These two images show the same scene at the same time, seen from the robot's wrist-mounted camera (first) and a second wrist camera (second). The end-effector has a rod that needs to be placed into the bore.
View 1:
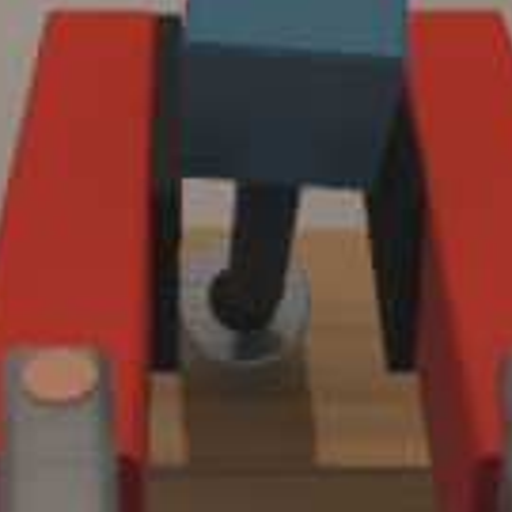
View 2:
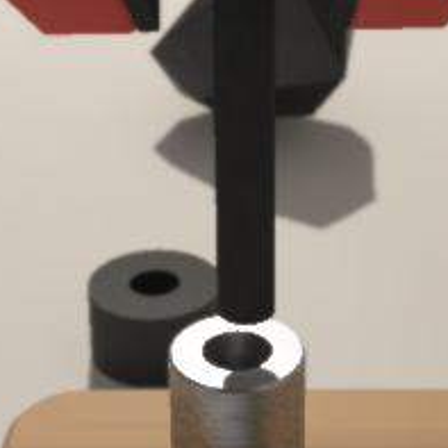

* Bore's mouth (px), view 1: [243, 298]
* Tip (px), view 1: [255, 288]
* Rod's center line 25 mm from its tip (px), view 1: [267, 198]
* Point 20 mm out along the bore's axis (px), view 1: [251, 231]
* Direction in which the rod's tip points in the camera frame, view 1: [-0.01, 0.52, 0.85]
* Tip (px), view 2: [246, 309]
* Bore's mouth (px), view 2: [237, 350]
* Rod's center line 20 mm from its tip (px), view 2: [244, 130]
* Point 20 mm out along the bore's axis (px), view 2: [234, 175]
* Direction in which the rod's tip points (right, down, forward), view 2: [0.00, 0.94, 0.34]
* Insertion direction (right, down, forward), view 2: [0.00, 0.94, 0.34]
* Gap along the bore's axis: 5.2 mm
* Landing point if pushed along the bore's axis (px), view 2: [246, 353]
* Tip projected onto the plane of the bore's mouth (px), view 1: [253, 304]
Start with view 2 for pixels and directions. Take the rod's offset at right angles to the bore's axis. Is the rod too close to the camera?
Yes.
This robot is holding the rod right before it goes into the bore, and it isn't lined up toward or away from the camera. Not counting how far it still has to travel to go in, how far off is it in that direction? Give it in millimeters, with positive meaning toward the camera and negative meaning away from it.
+0.7 mm
